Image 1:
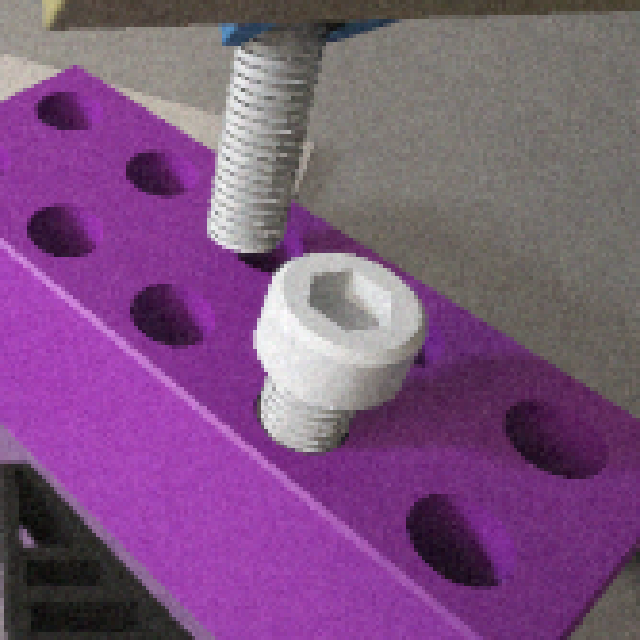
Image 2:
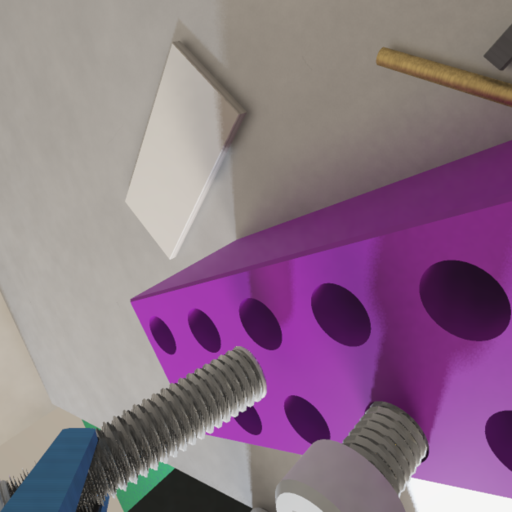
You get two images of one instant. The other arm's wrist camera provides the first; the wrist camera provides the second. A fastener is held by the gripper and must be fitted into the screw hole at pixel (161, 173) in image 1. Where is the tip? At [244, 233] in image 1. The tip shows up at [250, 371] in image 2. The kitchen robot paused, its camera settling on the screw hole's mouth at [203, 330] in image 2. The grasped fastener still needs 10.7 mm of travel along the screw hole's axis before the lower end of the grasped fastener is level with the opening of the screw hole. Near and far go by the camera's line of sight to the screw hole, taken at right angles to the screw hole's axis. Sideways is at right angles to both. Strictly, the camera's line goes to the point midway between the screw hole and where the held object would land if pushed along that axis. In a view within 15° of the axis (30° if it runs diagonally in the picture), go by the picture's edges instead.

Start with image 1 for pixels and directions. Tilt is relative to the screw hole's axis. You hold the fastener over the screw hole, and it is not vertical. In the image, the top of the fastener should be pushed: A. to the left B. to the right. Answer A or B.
B
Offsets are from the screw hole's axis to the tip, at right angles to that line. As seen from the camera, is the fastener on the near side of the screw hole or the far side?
near
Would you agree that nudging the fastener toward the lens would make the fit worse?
Yes
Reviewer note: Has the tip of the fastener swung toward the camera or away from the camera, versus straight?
The tip has swung 9° toward the camera.
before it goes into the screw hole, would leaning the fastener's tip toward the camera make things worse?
yes
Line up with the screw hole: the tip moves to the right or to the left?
Left
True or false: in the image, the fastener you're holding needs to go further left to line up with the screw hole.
True
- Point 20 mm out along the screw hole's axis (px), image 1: [172, 119]
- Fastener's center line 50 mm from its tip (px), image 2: [113, 456]
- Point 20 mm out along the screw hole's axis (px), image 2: [166, 357]
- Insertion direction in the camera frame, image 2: [0.66, -0.33, 0.67]
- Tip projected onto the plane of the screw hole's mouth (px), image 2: [270, 353]
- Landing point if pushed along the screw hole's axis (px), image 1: [236, 261]
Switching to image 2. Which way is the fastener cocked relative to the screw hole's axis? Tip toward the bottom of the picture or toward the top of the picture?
Down
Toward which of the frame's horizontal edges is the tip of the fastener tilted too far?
Toward the bottom edge
